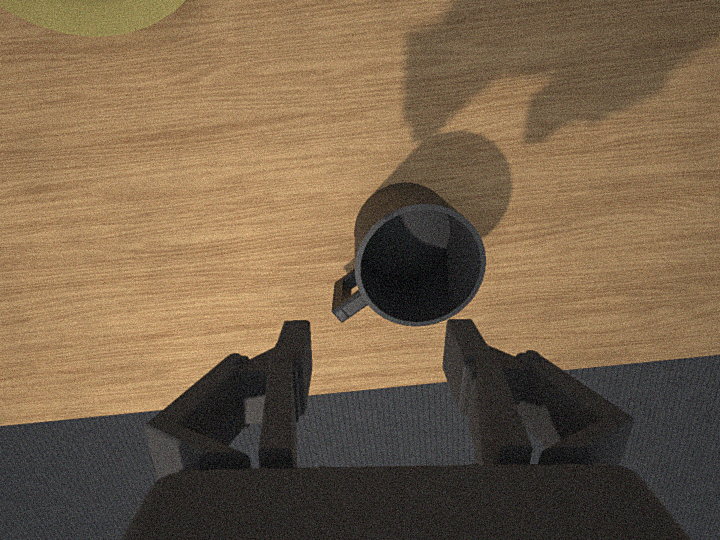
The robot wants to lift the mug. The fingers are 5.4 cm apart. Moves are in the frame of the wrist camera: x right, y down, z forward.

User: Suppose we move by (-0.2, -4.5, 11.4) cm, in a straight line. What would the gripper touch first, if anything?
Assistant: Nothing

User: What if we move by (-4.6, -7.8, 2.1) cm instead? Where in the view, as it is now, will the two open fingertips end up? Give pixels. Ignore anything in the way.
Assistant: (217, 167) and (334, 167)

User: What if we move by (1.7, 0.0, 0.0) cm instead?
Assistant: (354, 345) and (486, 344)
